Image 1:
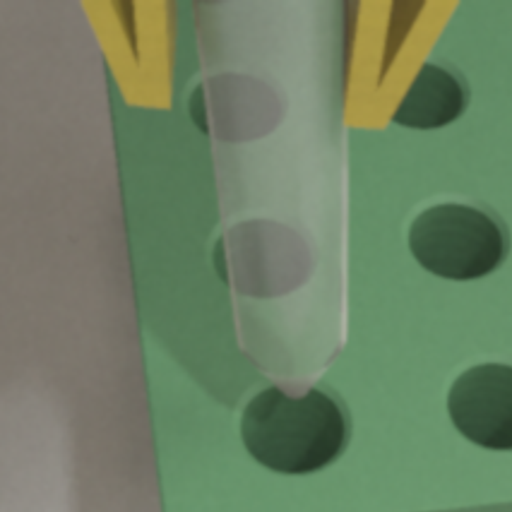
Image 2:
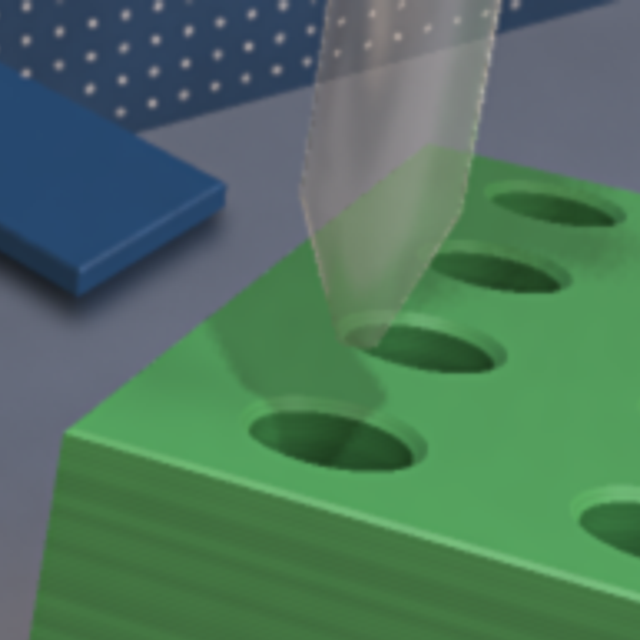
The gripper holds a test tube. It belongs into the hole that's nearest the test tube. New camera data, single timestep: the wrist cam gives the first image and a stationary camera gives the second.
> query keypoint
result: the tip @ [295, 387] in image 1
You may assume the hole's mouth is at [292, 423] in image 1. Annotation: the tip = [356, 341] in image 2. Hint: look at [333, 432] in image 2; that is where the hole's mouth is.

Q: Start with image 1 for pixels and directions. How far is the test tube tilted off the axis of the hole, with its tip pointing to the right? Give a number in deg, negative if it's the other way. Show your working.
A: Tip at [295, 387]
50 mm back along its center line: [279, 134]
If it were straight, that would be at [305, 135]
The difference has a component of 26.7 px to the left
At about 8.85 px/mm, that's 26.7 / 8.85 = 3.0 mm
Its back end leans asin(3.0 / 50) = 3° that way, so its tip points to the right
So: +3
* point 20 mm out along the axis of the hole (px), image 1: [295, 348]
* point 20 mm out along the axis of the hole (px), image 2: [376, 240]
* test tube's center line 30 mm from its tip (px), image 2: [408, 30]
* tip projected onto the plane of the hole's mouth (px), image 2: [336, 432]
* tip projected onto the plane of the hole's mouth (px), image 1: [293, 422]
